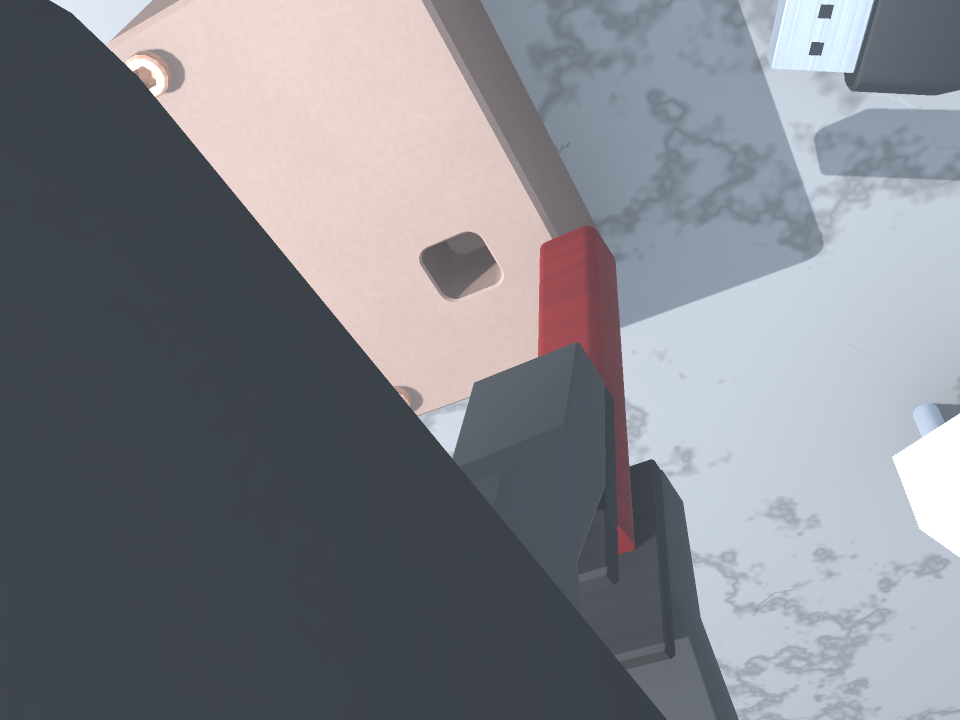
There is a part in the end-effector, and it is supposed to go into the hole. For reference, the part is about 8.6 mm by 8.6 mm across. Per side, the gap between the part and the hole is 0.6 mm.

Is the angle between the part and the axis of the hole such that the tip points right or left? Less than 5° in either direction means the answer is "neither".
neither
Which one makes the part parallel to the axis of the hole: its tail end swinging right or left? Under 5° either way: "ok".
ok
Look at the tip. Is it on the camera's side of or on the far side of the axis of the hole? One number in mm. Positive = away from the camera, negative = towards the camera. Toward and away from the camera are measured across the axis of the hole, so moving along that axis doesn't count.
-5.7
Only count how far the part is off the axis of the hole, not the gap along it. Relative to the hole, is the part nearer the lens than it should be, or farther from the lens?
Nearer
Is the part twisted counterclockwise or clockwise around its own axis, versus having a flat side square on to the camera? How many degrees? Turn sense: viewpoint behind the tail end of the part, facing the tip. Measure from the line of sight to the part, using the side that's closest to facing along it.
counterclockwise, 26°
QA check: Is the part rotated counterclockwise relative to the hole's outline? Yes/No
Yes
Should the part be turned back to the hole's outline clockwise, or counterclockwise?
clockwise
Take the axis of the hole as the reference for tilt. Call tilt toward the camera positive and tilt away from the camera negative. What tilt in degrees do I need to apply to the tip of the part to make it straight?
-7°
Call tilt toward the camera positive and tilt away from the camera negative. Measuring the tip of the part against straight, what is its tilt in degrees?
+7°
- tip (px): (577, 255)
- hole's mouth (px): (461, 267)
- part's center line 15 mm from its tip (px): (579, 331)
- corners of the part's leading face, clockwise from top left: (535, 246), (591, 222), (619, 265), (564, 287)
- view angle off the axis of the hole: 33°
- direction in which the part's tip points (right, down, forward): [0.06, -0.72, 0.69]
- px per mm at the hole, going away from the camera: 5.7
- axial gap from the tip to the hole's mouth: 3.6 mm
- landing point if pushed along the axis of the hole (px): (577, 242)
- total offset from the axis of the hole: 17.4 mm
